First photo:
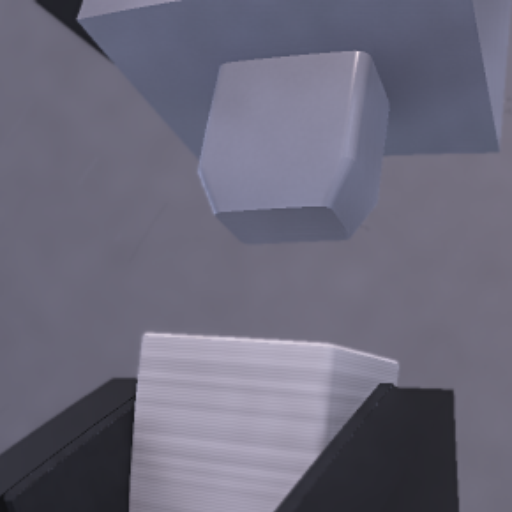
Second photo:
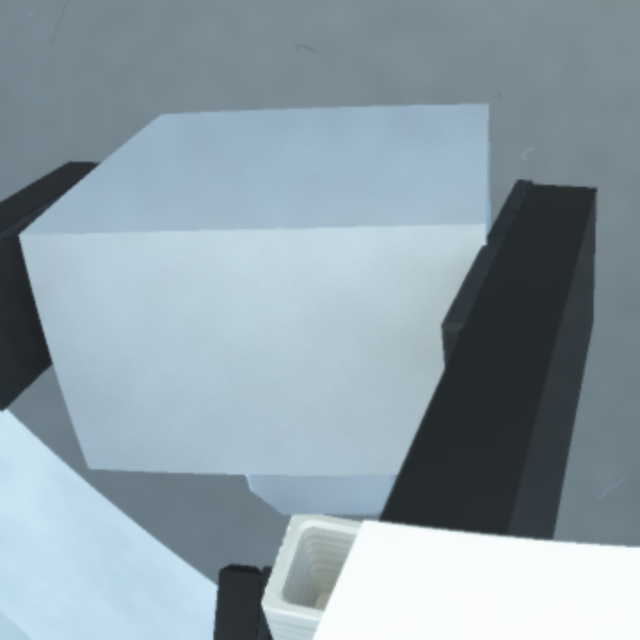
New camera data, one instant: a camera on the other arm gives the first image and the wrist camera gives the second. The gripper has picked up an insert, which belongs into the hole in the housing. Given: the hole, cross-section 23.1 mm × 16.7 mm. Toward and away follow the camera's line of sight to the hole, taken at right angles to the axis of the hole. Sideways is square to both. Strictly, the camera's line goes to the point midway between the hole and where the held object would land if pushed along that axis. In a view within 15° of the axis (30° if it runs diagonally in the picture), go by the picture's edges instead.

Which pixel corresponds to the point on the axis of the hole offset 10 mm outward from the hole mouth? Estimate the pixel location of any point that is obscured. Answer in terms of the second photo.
[350, 535]

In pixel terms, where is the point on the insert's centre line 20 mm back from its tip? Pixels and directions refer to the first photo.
[303, 99]

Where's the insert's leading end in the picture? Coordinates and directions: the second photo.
[334, 489]

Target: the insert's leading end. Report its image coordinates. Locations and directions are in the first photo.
[283, 226]

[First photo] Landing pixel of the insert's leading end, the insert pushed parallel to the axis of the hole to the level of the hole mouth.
[267, 348]

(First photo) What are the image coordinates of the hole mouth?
[272, 347]

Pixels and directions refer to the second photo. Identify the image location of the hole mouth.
[356, 571]

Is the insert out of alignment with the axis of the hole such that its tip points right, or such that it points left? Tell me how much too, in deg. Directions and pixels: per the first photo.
2° right

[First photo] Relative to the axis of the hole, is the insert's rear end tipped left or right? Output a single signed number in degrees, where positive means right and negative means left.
-2

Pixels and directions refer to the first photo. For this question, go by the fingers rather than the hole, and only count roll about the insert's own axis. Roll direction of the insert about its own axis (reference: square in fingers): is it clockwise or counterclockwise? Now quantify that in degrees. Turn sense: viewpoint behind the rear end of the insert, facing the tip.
12° counterclockwise

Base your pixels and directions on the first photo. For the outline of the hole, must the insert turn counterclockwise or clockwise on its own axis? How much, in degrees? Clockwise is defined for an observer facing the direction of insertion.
9° clockwise

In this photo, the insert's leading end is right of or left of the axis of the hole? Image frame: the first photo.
Left

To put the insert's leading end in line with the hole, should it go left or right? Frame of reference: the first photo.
Right

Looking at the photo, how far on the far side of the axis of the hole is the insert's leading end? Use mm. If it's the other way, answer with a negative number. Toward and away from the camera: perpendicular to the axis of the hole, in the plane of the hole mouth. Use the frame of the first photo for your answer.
4.5

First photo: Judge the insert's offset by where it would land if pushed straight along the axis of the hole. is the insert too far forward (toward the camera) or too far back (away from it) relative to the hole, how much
too far back, 4.5 mm

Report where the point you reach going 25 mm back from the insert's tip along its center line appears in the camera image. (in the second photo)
[308, 353]

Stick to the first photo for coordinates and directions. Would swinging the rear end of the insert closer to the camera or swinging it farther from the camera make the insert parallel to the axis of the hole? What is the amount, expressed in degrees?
10° closer

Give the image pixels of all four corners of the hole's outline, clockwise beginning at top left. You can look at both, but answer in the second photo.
[304, 521], [431, 544], [414, 623], [278, 597]

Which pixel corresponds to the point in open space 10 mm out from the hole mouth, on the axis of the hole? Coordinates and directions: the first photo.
[282, 270]

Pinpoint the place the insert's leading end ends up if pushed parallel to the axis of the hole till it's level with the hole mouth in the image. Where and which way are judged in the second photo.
[343, 552]

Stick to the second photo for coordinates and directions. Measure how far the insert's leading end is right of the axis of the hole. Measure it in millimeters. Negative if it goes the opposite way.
-1.6
